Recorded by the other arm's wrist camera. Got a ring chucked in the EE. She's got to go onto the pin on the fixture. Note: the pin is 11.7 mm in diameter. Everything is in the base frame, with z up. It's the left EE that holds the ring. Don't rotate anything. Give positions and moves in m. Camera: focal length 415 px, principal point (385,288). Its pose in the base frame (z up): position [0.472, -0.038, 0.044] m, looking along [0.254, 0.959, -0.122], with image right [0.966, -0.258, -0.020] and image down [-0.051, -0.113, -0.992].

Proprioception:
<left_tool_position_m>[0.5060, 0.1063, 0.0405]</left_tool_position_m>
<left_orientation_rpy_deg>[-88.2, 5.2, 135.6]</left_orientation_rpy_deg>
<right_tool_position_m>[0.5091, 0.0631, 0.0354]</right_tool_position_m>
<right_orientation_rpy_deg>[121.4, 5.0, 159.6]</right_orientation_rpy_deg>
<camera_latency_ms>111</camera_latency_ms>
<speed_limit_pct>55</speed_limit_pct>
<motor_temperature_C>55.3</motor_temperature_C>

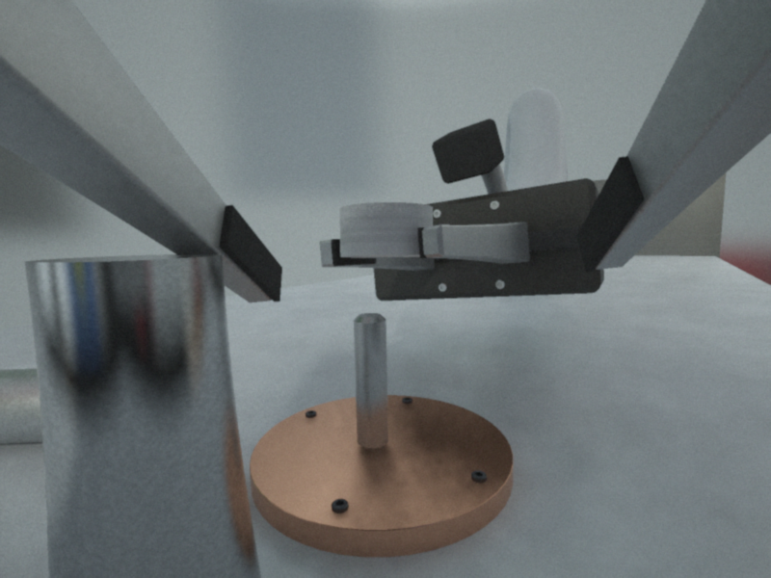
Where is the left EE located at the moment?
[0.5060, 0.1063, 0.0405]
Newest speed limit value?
55%
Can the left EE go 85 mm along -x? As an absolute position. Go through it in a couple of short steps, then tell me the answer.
Now at [0.5060, 0.1063, 0.0405]
Move by [-0.0850, 0.0000, 0.0000]
x: 0.5060 - 0.0850 = 0.4210
y: 0.1063 + 0.0000 = 0.1063
z: 0.0405 + 0.0000 = 0.0405
Final answer: [0.4210, 0.1063, 0.0405]
